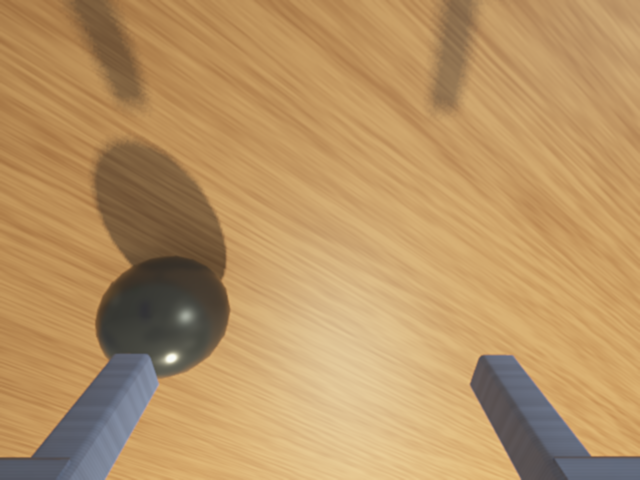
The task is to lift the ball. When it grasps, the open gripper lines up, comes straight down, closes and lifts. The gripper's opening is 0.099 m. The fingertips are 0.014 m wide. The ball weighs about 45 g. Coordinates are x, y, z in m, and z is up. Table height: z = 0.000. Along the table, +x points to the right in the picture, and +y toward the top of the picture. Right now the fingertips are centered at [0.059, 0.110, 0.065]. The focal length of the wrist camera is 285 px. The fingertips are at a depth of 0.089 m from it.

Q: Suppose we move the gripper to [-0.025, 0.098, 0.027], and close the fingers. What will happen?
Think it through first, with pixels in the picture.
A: Open fingertips: [16, 318] and [238, 319]
Their height above the table: 0.027 m
Way in: clear.
The fingers overlap it by 0.025 m from their tips.
Width at the pads: 0.051 m
Once gripped, the pads press on it about 5° from head-on.
Weight: about 45 g
Center of mass: [169, 314], 0.002 m horizontally from the middle of where it's gripped
The pads can hold that.
Answer: It's held firmly, and lifts cleanly.
